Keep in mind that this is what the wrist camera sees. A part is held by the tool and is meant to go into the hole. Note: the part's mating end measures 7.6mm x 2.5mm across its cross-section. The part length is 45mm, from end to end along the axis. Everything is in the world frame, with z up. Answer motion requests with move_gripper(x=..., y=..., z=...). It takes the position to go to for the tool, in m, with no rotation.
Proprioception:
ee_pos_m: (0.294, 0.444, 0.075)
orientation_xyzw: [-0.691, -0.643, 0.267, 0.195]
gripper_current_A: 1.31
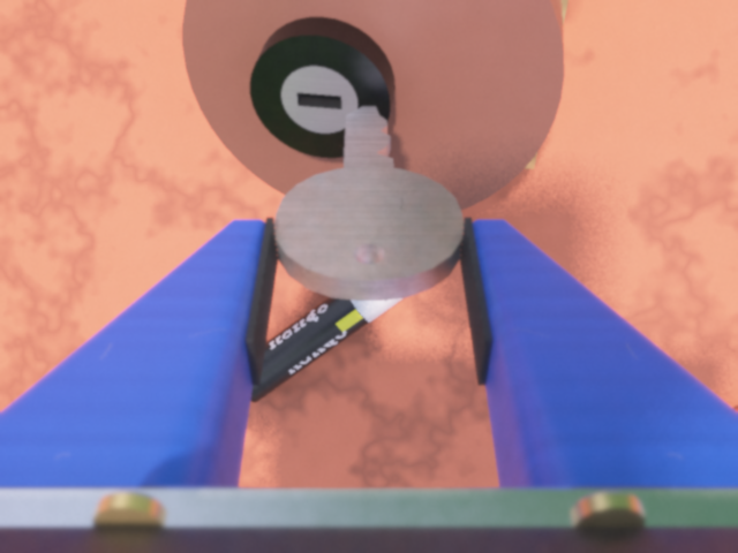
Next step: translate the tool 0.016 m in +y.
move_gripper(x=0.294, y=0.460, z=0.075)
